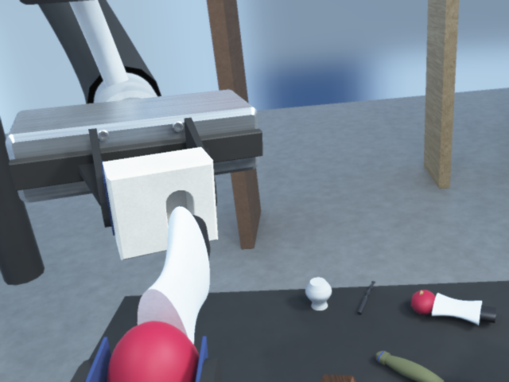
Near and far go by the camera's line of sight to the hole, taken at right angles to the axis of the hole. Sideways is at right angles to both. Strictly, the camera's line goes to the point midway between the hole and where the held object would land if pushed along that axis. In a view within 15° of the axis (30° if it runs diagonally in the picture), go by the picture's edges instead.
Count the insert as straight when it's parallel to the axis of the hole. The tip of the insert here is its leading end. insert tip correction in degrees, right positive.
-20.3
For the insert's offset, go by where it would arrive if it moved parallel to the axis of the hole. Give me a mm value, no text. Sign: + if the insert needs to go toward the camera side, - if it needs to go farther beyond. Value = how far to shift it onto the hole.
-4
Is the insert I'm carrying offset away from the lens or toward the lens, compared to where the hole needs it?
It's offset toward the lens.
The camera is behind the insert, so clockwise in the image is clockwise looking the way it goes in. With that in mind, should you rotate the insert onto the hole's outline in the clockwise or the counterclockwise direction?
Rotate it in the clockwise direction.
